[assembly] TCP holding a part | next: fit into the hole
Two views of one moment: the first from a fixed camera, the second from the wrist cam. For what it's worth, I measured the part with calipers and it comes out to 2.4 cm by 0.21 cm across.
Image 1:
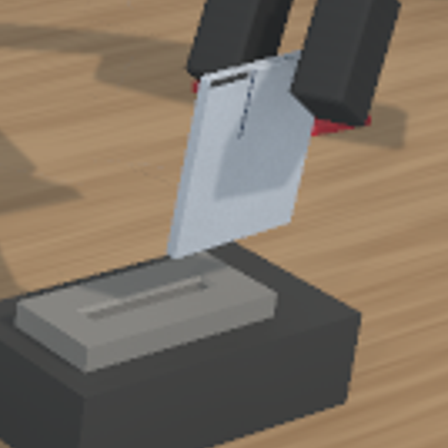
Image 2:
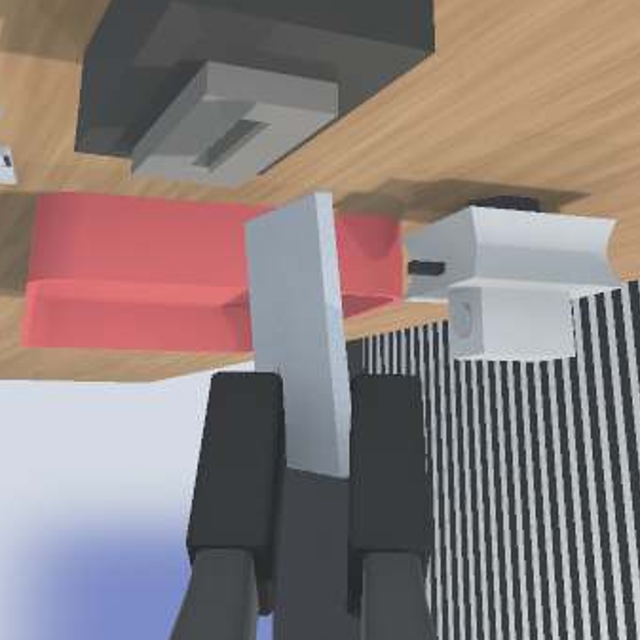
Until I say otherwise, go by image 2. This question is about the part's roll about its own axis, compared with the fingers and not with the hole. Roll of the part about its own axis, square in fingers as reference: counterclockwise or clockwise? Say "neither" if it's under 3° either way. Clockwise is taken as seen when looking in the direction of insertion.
clockwise
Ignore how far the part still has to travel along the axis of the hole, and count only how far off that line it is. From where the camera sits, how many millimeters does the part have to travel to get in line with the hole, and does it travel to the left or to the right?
8.3 mm, to the left
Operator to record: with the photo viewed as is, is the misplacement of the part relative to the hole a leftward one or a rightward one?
Rightward
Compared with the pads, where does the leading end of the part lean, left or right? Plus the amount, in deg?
left, 6.6°
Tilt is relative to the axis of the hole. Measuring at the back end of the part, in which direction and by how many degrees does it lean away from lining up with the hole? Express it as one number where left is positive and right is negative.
-6.0°
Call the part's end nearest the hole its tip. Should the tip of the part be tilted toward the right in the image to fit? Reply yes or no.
yes
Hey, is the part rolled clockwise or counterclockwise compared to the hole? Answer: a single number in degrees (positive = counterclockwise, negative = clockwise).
-0.7
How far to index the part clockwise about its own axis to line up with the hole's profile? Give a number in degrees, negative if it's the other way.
-0.7
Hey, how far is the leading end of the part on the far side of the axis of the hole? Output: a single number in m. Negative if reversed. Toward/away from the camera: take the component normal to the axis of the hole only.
-0.0083
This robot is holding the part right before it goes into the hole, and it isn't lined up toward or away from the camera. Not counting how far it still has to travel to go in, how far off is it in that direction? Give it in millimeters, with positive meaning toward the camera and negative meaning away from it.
+8.3 mm
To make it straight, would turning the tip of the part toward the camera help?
No
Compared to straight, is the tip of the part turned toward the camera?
Yes
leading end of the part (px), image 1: (228, 238)
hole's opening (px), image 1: (148, 297)
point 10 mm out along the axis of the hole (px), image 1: (155, 241)
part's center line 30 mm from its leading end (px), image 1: (264, 73)
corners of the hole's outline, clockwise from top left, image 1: (82, 310), (200, 277), (212, 284), (94, 317)
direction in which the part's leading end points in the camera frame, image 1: [-0.07, 0.83, 0.56]
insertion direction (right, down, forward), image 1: [-0.04, 0.90, 0.44]
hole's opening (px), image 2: (223, 148)
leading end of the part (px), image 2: (283, 207)
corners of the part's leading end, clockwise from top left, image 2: (244, 221), (315, 190), (331, 190), (258, 221)
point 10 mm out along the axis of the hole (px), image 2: (220, 218)
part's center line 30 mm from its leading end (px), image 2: (303, 450)
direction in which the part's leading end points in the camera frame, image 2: [-0.10, -0.97, 0.23]
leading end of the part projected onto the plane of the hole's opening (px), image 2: (285, 131)
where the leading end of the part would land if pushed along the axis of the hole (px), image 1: (220, 296)
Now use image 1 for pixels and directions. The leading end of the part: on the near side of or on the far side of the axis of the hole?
far side
